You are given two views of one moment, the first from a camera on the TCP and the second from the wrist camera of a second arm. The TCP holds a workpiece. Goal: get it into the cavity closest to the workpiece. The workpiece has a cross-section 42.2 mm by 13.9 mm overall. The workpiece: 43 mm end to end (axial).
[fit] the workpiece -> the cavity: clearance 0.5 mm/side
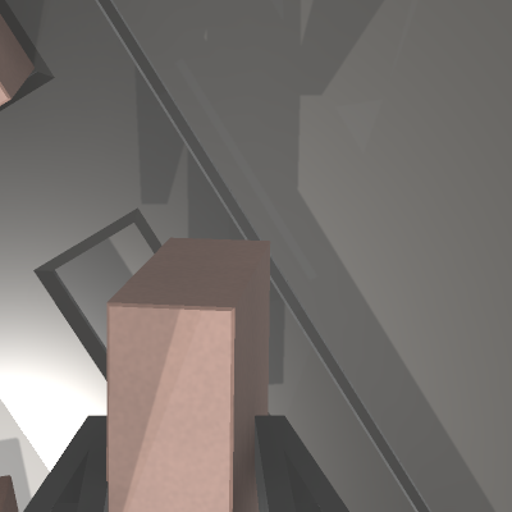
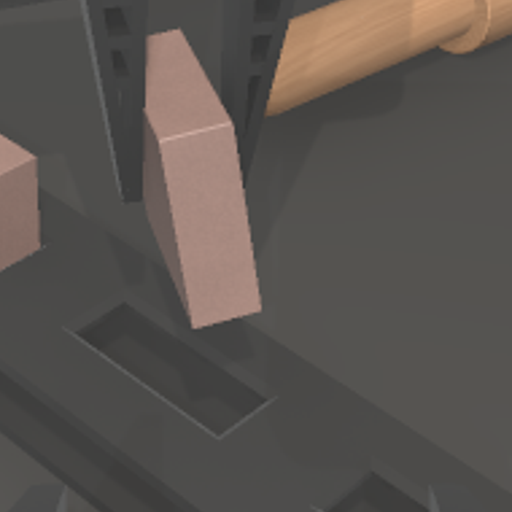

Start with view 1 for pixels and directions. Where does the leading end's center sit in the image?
(218, 388)

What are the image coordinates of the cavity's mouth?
(166, 364)

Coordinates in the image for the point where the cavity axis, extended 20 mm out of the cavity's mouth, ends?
(164, 415)

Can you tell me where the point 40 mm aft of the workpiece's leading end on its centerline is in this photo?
(173, 488)

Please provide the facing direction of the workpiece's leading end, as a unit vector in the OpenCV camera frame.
[0.15, -0.09, 0.98]

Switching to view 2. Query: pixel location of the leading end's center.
(201, 263)

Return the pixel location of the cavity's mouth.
(169, 359)

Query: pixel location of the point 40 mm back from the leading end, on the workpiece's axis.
(172, 94)

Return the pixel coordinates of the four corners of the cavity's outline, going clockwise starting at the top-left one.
(73, 327), (124, 296), (268, 394), (218, 430)

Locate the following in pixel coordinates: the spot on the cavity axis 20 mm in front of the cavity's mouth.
(170, 286)

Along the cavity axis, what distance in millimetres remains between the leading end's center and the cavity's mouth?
21.2 mm

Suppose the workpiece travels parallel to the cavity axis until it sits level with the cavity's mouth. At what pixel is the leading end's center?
(199, 340)

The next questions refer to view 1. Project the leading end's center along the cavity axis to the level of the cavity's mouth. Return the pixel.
(215, 336)

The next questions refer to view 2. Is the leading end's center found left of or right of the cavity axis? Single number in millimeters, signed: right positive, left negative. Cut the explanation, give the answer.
6.2

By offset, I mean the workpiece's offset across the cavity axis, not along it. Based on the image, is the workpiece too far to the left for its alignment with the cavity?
No

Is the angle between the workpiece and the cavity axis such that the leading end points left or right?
Right

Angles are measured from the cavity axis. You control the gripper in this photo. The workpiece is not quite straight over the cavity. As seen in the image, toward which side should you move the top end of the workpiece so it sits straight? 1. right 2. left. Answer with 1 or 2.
1

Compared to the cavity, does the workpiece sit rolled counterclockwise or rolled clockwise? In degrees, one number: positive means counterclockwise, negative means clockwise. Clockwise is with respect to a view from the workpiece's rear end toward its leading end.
-32

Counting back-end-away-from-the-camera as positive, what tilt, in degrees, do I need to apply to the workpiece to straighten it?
-4 degrees

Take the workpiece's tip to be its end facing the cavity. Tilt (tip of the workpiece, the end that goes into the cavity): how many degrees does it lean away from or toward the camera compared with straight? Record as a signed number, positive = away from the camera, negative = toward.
-4°

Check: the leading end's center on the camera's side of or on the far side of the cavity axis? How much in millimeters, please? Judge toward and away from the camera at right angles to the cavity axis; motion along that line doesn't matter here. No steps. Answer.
Far side, 6.3 mm

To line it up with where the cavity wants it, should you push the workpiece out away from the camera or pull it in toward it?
Pull in
